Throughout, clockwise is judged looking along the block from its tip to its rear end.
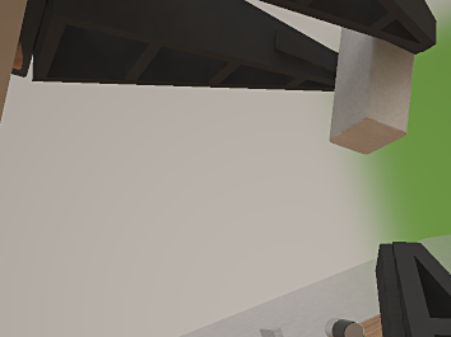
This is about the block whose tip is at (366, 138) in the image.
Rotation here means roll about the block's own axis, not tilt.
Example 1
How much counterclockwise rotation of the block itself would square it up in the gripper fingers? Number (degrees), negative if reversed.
-7
